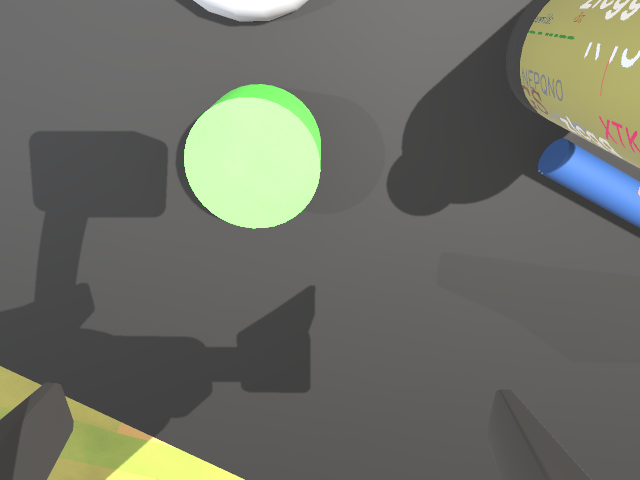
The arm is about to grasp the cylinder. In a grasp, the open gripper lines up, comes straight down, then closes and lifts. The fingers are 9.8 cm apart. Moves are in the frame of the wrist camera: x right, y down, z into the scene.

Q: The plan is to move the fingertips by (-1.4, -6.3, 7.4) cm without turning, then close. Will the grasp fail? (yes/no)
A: no
